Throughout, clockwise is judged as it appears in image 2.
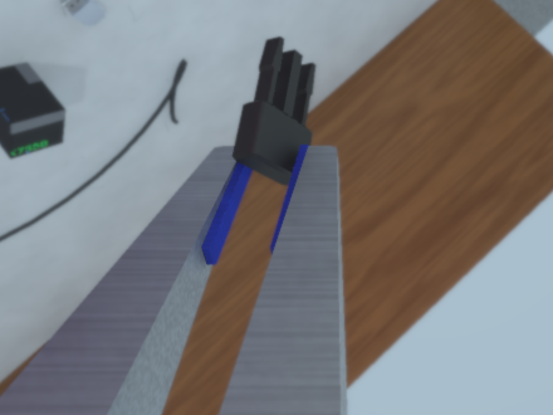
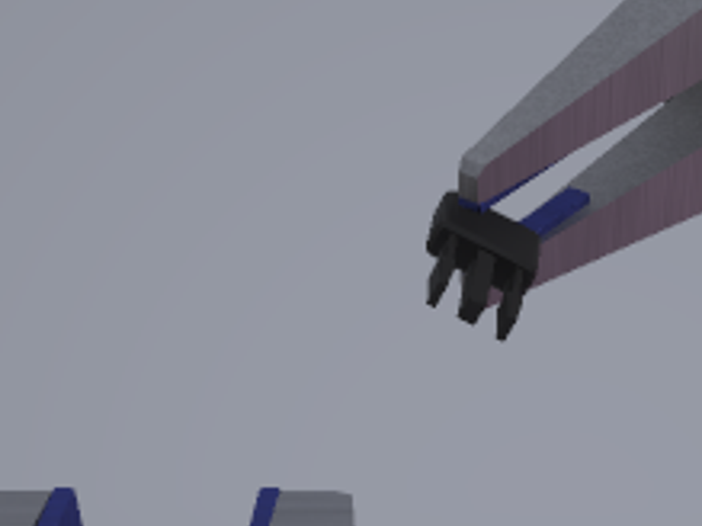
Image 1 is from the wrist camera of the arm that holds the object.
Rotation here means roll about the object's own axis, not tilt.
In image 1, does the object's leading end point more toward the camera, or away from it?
away
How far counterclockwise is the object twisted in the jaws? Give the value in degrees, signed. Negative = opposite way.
-26.9
